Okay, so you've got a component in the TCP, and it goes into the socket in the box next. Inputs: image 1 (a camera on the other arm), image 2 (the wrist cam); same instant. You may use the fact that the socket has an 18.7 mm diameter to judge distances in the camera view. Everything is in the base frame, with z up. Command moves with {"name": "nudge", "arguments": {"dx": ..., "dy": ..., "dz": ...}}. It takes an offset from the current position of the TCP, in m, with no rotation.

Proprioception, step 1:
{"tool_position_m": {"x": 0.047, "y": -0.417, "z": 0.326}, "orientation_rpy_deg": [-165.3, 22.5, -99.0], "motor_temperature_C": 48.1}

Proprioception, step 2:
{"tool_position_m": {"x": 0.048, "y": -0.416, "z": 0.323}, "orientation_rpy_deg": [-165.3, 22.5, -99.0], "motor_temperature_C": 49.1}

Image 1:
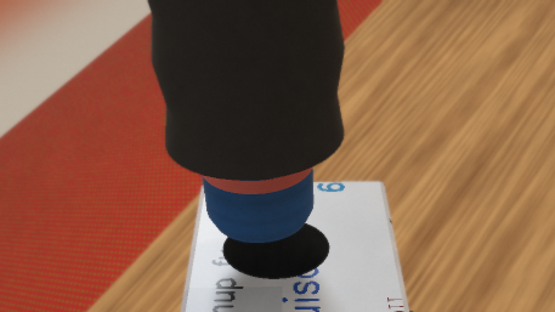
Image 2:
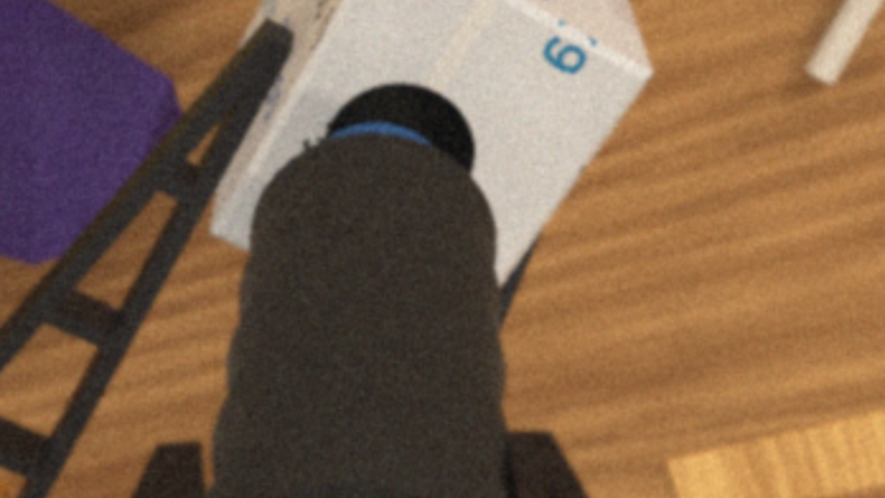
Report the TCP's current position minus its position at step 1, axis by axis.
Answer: {"x": 0.001, "y": 0.001, "z": -0.003}
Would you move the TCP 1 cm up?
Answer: {"name": "nudge", "arguments": {"dx": 0.000, "dy": 0.000, "dz": 0.010}}
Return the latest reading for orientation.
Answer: [-165.3, 22.5, -99.0]
